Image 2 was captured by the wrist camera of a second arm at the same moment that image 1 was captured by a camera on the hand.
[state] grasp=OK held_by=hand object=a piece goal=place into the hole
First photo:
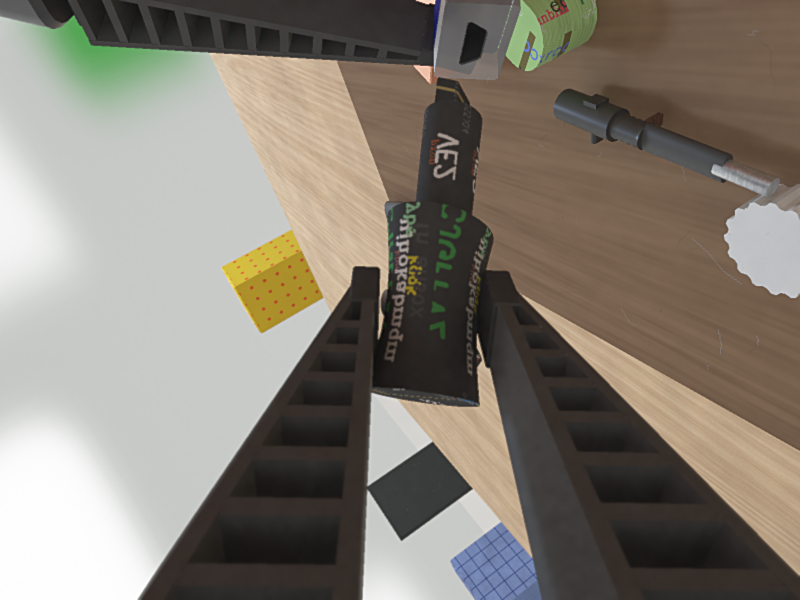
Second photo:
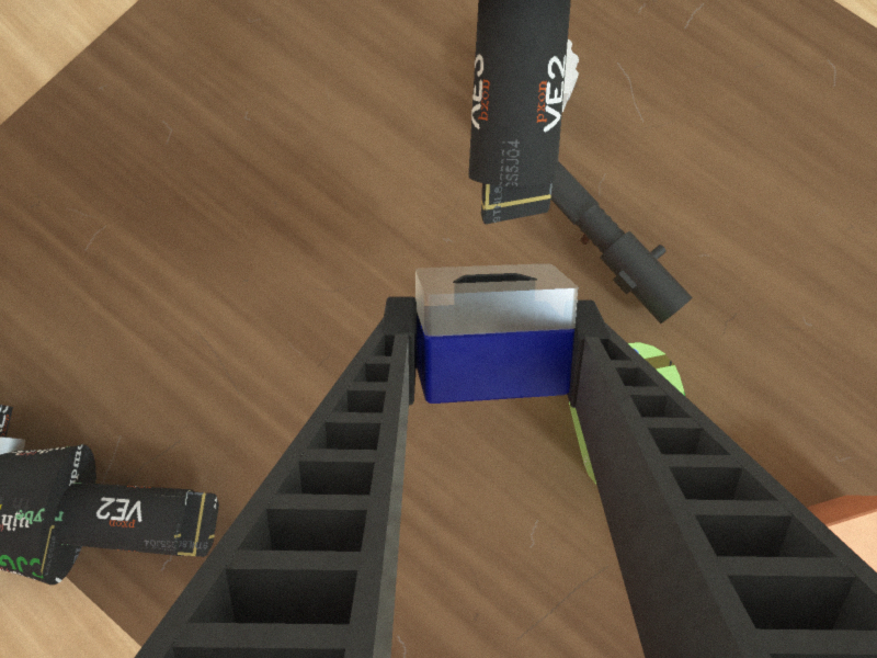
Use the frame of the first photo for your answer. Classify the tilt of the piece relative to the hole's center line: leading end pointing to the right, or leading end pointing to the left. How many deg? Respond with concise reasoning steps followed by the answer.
Leading end at [456, 93]
50 mm back along its center line: [437, 268]
If it were straight, that would be at [456, 269]
The difference has a component of 18.9 px to the left
At about 3.98 px/mm, that's 18.9 / 3.98 = 4.7 mm
Its back end leans asin(4.7 / 50) = 5° that way, so its leading end points to the right
So: 5° right
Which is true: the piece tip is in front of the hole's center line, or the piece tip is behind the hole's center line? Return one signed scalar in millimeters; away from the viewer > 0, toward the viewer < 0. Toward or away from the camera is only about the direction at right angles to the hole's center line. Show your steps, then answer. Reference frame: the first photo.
The first photo: leading end at [456, 93], hole at [473, 44]
The second photo: leading end at [510, 215], hole at [493, 277]
Let g be the gap along the axis, d the offset away from the first photo's camera, and s the offset to the right in the first photo
s ≈ -4.9 mm
In the first photo it looks 11.9 mm out along the axis: 0.8 g + 0.6 d + 0.01 s = 11.9
In the second photo it looks 2.9 mm across the axis (right is positive): 0.93 d - 0.37 s = 2.9
Solving: g = 14.1 mm, d = 1.2 mm
So: 1.2
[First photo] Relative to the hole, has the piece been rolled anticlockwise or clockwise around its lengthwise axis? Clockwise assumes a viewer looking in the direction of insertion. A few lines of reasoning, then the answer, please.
Across its leading end, its midline runs from [448, 94] to [464, 92]
Matched to the hole, that would run from [447, 92] to [464, 94]
So it's rolled about 27° anticlockwise
So: anticlockwise
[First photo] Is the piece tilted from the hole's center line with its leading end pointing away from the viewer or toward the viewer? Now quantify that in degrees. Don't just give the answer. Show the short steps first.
If it were straight, the piece would be seen about 57° from end-on
It's seen about 57° from end-on
Its back end leans 57 - 57 = 0°
So: 0°
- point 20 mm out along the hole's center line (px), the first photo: [474, 110]
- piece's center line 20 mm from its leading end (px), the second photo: [517, 108]
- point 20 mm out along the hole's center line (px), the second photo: [496, 181]
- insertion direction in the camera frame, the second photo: [0.00, 0.94, 0.35]
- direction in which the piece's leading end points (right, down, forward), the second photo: [-0.02, 0.90, 0.44]
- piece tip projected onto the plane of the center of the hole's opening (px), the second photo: [507, 283]
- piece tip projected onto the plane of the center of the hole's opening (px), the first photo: [456, 48]
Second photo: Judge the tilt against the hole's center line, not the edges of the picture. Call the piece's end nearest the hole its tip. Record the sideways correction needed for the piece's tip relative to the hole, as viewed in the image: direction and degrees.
Right, 2°
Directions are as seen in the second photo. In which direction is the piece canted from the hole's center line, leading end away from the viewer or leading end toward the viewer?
away
